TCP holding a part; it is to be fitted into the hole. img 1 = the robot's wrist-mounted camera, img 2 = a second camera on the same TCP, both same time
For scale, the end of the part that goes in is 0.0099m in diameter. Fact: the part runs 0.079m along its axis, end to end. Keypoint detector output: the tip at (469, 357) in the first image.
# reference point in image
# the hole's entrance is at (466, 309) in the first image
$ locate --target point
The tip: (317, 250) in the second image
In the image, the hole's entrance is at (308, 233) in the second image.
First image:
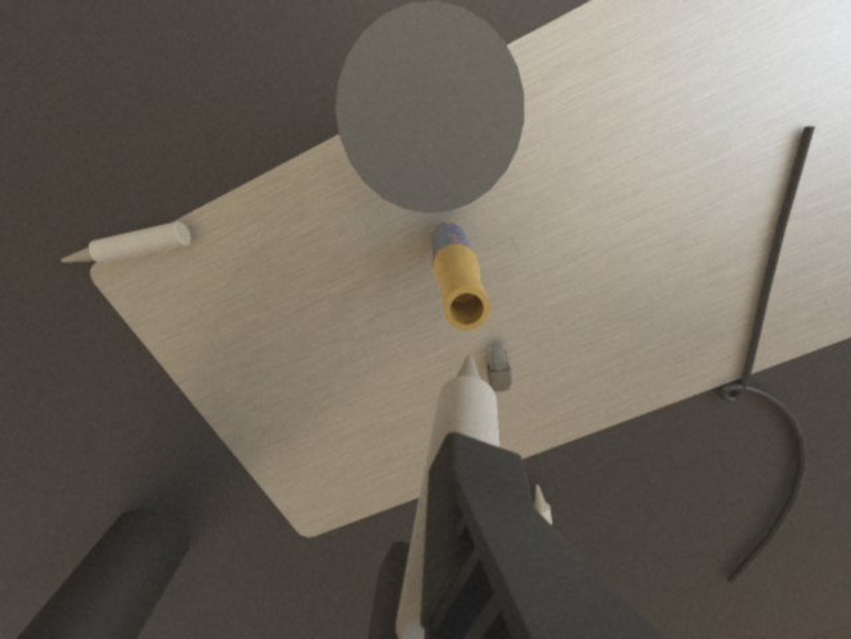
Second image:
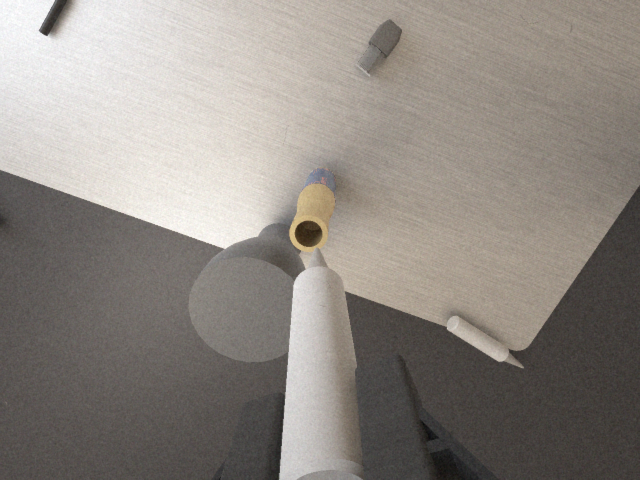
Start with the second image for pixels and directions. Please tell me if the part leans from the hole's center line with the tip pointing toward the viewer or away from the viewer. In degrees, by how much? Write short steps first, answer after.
Tip at (317, 250)
50 mm back along its center line: (321, 353)
If it were straight, that would be at (303, 334)
The difference has a component of 15.9 px away from the viewer
At about 3.92 px/mm, that's 15.9 / 3.92 = 4.1 mm
Its back end leans asin(4.1 / 50) = 5° that way, so its tip points toward the viewer
Answer: toward, 5°
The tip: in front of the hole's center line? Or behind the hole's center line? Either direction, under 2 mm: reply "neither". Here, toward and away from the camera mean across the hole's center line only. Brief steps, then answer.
The second image: tip at (317, 250), hole at (308, 233)
The first image: tip at (469, 357), hole at (466, 309)
Let g be the gap along the axis, d the offset away from the second image's camera, and s the offset to the right in the second image
s ≈ 4.4 mm
In the second image it looks 4.7 mm out along the axis: 0.33 g + 0.94 d - 0.04 s = 4.7
In the first image it looks 14.1 mm out along the axis: 0.36 g - 0.89 d + 0.29 s = 14.1
Solving: g = 25.9 mm, d = -3.9 mm
Answer: in front
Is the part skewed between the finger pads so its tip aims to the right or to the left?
left
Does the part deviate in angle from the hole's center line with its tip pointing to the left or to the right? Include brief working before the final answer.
Tip at (317, 250)
50 mm back along its center line: (321, 353)
If it were straight, that would be at (303, 334)
The difference has a component of 22.1 px to the right
At about 4.64 px/mm, that's 22.1 / 4.64 = 4.8 mm
Its back end leans asin(4.8 / 50) = 6° that way, so its tip points to the left
Answer: left
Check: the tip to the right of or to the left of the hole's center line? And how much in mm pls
right, 4.4 mm
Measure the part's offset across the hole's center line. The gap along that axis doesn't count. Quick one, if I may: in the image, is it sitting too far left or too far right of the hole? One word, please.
right
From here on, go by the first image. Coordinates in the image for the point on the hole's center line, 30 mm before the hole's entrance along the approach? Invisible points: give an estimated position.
(476, 346)
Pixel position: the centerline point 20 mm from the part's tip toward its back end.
(467, 392)
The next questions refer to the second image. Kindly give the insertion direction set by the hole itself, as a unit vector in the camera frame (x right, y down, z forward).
[0.05, -0.33, 0.94]
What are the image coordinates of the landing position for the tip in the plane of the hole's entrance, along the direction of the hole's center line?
(320, 227)
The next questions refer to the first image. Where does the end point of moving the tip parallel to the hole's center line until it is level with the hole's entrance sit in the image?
(462, 323)
